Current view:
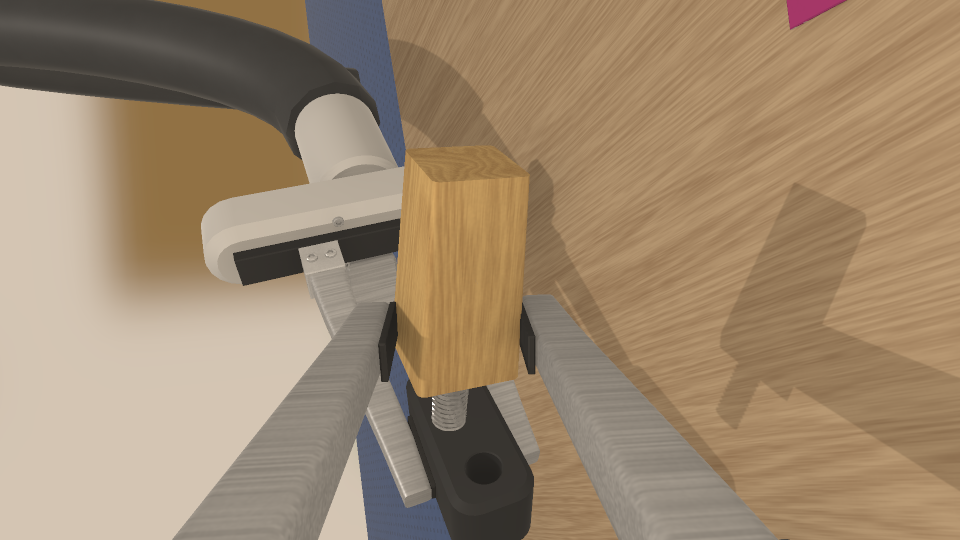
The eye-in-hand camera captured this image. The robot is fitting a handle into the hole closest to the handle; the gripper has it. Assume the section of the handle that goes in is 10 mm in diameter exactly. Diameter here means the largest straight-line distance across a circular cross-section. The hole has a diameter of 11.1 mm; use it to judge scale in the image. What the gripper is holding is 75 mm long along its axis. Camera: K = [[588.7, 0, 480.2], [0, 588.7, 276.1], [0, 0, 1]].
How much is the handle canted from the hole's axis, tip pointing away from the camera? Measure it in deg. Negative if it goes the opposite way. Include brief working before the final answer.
Tip at (448, 419)
50 mm back along its center line: (459, 263)
If it were straight, that would be at (439, 279)
The difference has a component of 17.5 px further from the camera
At about 2.55 px/mm, that's 17.5 / 2.55 = 6.9 mm
Its rear end leans asin(6.9 / 50) = 8° that way, so its tip points nearer to the camera
Final answer: -8
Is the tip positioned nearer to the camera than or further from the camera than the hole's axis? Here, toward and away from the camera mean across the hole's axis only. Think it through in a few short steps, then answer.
Tip at (448, 419), hole at (484, 467)
Gap along the axis ≈ 20.9 mm
Pushed straight in, it lands at (451, 464)
Its miss has a component of 4.8 px further from the camera
Scale that way ≈ 2.85 px/mm
Offset = 4.8 / 2.85 = 1.7 mm
Final answer: further
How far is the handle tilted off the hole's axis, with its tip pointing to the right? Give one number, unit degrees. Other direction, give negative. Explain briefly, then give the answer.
Tip at (448, 419)
50 mm back along its center line: (459, 263)
If it were straight, that would be at (439, 279)
The difference has a component of 19.2 px to the right
At about 4.25 px/mm, that's 19.2 / 4.25 = 4.5 mm
Its rear end leans asin(4.5 / 50) = 5° that way, so its tip points to the left
Final answer: -5
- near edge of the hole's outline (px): (485, 483)
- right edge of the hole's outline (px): (502, 466)
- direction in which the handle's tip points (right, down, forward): [-0.08, 0.87, 0.49]
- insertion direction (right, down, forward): [0.01, 0.79, 0.61]
